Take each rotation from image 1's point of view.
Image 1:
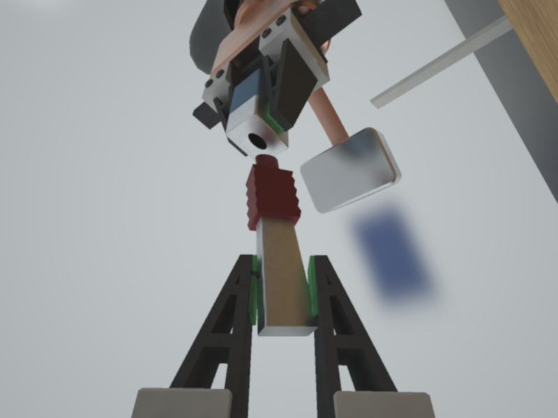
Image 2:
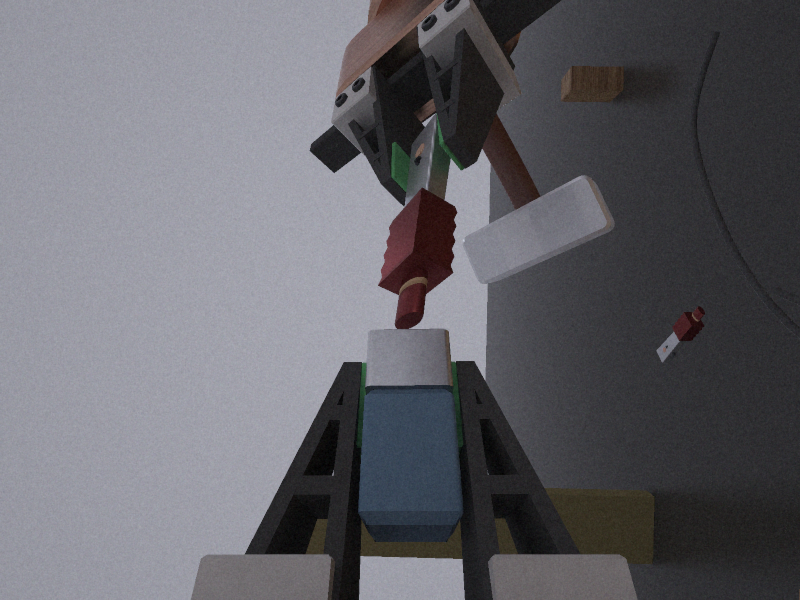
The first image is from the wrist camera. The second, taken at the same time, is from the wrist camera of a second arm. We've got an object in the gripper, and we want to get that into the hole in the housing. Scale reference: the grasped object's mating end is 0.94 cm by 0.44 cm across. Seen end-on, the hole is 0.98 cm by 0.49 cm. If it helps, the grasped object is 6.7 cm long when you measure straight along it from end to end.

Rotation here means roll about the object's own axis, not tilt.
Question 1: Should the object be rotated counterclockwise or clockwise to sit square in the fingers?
Counterclockwise
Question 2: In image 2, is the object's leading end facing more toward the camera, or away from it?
Toward
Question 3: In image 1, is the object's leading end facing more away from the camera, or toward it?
Away
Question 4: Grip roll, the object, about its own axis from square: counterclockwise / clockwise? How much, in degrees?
Clockwise, 19.4 deg
